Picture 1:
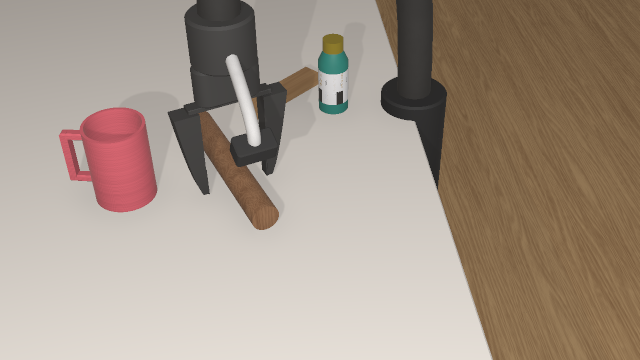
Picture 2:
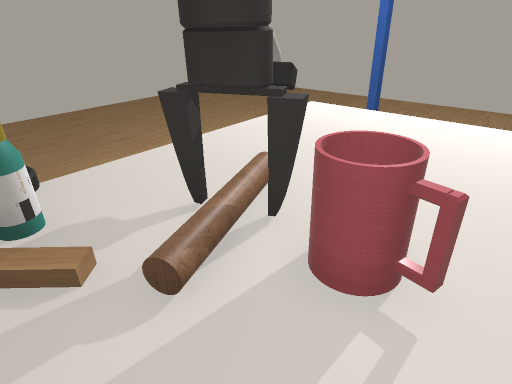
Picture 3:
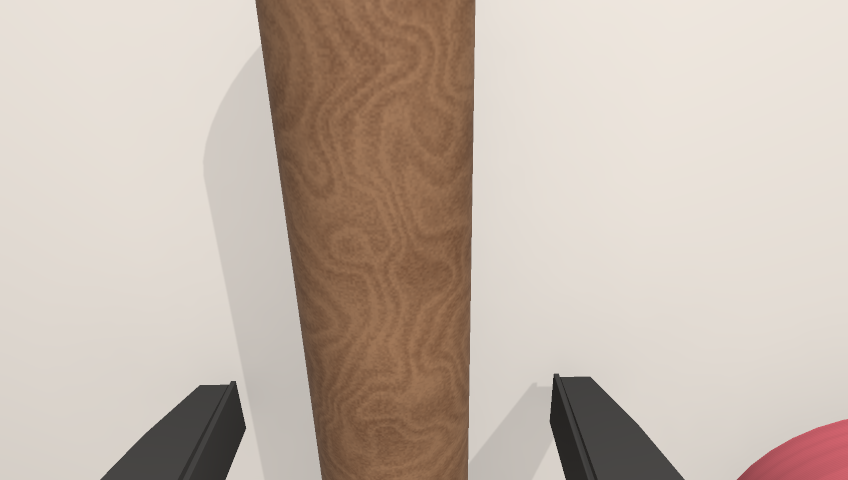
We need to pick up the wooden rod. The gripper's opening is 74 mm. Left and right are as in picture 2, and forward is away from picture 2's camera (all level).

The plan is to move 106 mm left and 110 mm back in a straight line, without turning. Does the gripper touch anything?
Yes
